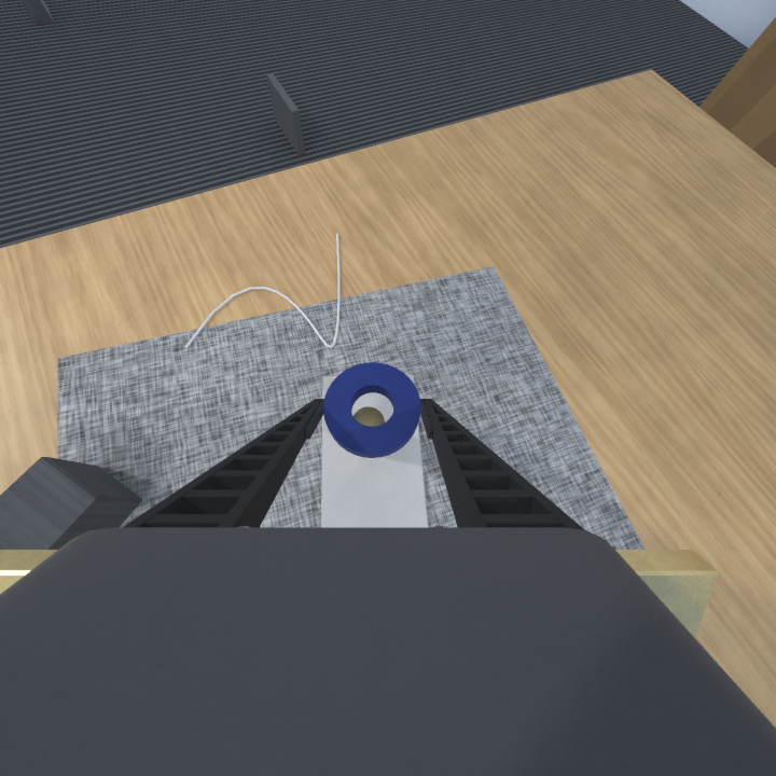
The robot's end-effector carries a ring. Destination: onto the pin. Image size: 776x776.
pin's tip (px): (368, 422)
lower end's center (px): (372, 411)
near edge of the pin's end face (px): (365, 438)
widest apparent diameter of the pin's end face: 33 px
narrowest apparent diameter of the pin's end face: 32 px
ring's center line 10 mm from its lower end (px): (372, 405)
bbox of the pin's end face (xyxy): [351, 406, 384, 438]
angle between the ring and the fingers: 40 degrees
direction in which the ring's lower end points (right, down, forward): [-0.02, 0.41, 0.91]
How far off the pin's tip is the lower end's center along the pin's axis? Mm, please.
Unclear when looking along the axis: roughly 0 to 19 mm. A side view would settle it.
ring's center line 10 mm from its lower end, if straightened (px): (373, 406)
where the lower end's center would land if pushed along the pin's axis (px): (371, 419)
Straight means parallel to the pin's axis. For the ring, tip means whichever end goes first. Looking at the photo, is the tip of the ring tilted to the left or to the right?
To the right.
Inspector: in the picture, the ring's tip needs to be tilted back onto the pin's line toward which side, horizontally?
Left
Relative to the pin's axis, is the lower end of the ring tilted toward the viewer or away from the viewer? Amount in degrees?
3 degrees toward
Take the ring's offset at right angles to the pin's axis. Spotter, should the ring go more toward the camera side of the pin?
Yes
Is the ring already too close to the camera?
No
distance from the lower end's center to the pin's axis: 2 mm
